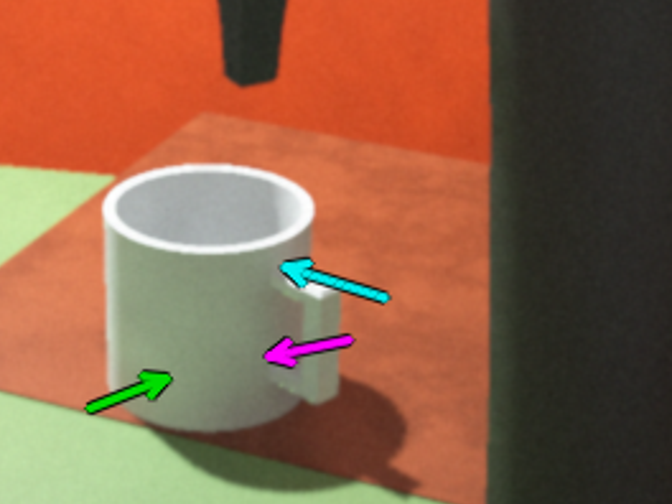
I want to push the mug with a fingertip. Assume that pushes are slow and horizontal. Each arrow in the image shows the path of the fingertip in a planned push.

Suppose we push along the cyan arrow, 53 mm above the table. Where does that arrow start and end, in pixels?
From [384, 297] to [286, 267]

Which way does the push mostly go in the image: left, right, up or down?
left

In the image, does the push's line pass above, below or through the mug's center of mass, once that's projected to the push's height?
Above it

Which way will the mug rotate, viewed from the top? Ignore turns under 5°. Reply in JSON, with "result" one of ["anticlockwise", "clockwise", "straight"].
{"result": "anticlockwise"}
